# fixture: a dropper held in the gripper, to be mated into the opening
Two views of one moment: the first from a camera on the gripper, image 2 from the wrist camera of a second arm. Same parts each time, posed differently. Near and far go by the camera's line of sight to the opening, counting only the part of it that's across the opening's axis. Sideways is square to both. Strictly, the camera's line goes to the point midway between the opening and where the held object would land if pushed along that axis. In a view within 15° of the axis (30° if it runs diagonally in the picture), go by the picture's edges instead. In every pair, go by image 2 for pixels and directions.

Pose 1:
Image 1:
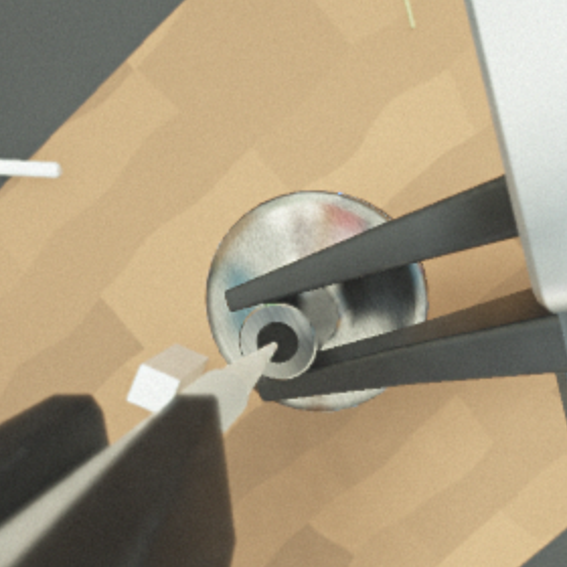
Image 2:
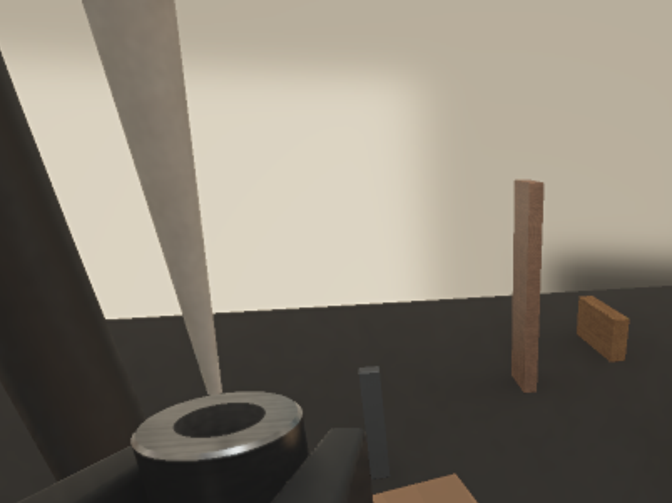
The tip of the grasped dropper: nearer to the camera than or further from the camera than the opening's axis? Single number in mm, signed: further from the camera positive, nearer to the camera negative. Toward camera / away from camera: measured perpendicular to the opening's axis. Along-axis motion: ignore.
0.0
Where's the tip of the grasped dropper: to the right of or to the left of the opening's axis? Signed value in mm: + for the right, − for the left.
0.0
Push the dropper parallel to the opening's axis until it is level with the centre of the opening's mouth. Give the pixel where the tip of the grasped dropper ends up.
[220, 418]

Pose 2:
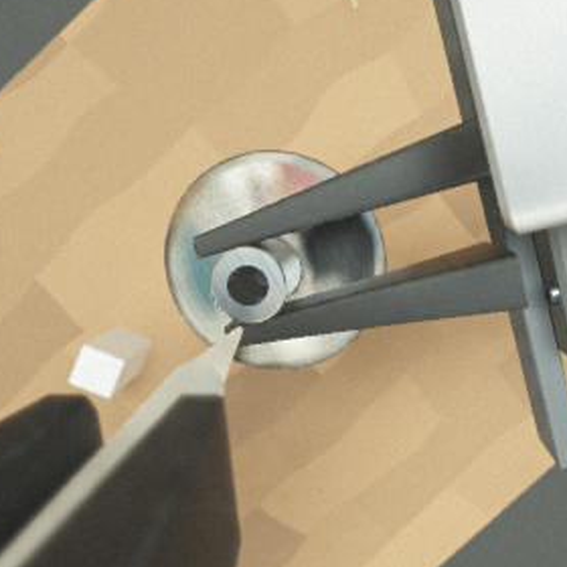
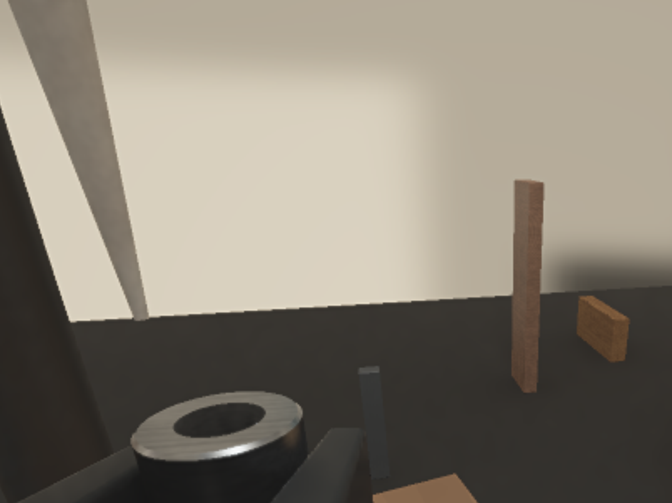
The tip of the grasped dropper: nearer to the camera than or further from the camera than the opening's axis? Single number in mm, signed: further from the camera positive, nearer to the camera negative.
5.5
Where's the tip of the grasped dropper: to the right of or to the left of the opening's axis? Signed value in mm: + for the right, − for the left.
-4.4
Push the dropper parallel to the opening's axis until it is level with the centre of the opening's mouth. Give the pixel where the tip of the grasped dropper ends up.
[165, 408]

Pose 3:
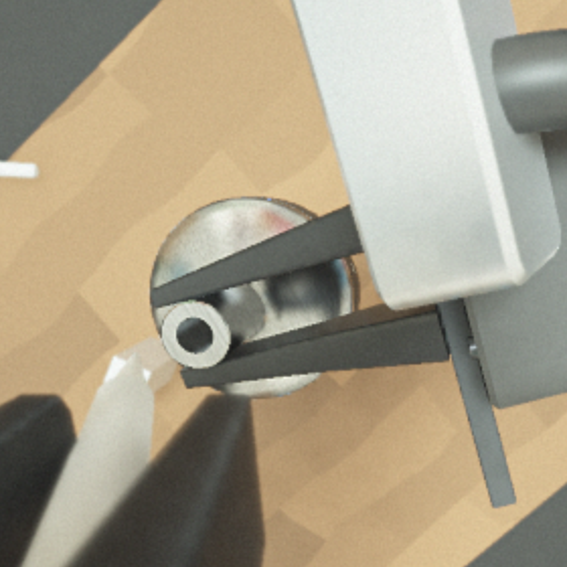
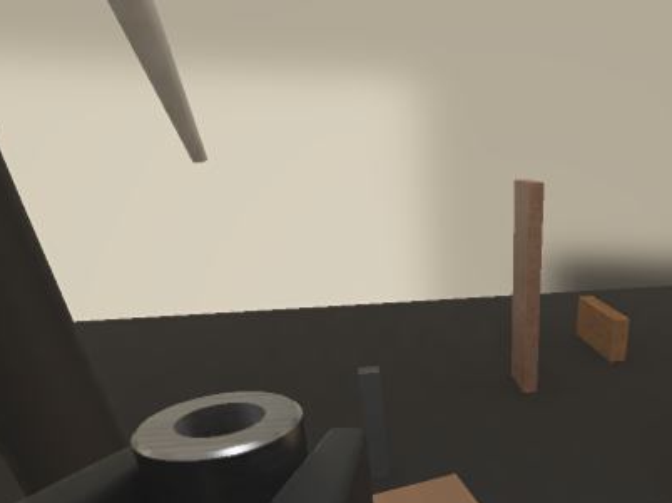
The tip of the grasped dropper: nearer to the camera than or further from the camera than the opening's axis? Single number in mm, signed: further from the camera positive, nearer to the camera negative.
1.3
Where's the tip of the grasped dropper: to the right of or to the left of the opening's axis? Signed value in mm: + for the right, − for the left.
2.6
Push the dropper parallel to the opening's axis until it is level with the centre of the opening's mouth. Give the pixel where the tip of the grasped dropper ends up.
[248, 409]

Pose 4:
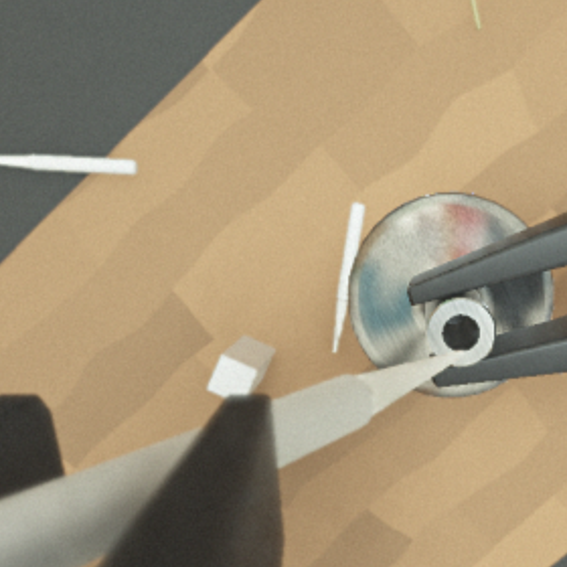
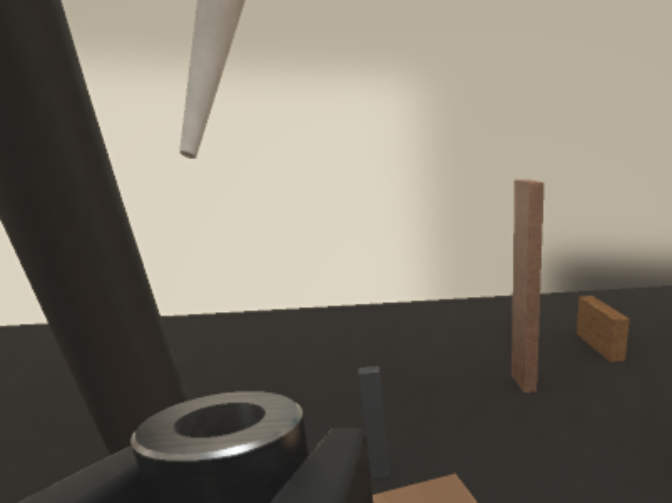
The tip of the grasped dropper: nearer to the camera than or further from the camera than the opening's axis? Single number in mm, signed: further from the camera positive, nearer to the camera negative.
0.2
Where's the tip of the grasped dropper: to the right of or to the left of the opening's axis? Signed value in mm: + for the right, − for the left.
1.7
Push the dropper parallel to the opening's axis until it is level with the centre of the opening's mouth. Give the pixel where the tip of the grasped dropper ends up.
[240, 414]
